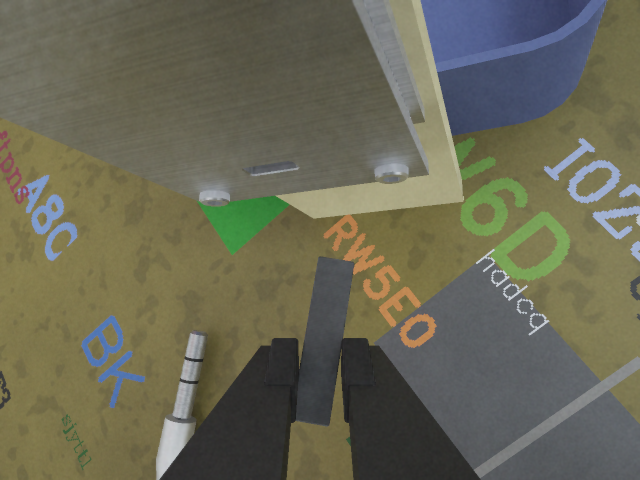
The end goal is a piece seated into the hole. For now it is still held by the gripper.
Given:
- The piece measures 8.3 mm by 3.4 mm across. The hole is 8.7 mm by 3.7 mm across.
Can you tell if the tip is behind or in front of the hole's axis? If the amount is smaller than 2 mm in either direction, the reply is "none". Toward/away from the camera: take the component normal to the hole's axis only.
Behind
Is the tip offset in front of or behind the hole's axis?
Behind
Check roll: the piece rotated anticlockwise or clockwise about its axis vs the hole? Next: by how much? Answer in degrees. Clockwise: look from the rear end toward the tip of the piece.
20° clockwise
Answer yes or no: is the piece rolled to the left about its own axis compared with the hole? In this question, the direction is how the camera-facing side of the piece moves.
No
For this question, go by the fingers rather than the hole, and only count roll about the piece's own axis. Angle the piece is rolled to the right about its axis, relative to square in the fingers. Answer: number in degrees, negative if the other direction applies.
0
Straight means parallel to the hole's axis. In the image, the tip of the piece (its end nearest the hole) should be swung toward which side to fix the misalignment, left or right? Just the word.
left
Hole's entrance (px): (270, 168)
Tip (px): (336, 259)
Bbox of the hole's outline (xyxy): [241, 161, 299, 175]
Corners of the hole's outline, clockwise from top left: (241, 169), (290, 161), (299, 168), (252, 175)
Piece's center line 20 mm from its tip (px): (321, 348)
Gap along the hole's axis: 1.02 cm
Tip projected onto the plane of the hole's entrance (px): (335, 216)
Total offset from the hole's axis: 3.48 cm
